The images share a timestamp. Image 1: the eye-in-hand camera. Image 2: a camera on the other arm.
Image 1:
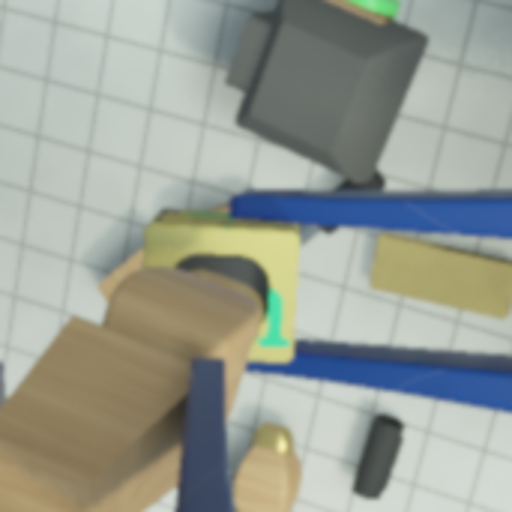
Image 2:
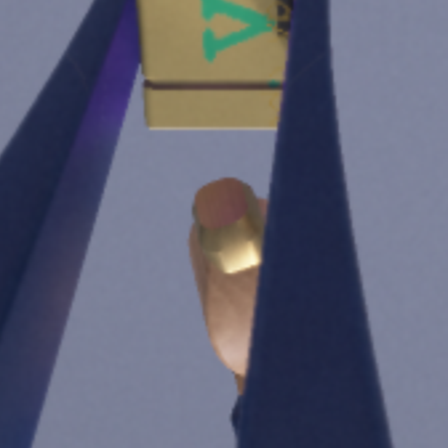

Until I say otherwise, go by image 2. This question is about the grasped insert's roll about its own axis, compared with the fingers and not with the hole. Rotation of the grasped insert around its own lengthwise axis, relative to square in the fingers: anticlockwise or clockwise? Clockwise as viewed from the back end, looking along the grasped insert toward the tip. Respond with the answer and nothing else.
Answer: Clockwise
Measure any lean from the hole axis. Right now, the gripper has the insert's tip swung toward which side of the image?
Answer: Left
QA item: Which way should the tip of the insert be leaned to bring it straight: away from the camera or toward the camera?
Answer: The tip should be leaned 16° away from the camera.
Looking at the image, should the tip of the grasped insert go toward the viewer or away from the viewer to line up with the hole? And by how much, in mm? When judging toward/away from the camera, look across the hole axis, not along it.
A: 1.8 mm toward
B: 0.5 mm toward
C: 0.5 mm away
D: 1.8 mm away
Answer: D
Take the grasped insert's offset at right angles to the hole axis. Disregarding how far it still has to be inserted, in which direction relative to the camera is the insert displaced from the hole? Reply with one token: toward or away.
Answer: toward
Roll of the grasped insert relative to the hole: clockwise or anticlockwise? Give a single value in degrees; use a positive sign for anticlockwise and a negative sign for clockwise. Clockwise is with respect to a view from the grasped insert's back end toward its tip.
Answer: -14
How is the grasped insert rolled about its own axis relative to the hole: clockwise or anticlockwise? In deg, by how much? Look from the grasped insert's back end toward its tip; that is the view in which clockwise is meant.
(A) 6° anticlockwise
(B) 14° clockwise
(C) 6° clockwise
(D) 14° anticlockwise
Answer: B
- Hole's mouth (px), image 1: (219, 294)
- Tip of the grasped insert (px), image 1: (226, 301)
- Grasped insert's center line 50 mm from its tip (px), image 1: (88, 439)
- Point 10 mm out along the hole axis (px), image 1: (215, 304)
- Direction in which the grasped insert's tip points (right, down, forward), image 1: [0.33, -0.41, 0.85]
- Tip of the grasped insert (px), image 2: (220, 202)
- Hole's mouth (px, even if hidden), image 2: (230, 93)
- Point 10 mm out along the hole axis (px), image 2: (233, 150)
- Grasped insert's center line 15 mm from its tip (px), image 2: (246, 263)
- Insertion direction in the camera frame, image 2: [0.00, -0.93, -0.37]
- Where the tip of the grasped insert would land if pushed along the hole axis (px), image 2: (215, 98)
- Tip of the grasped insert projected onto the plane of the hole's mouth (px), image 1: (232, 282)
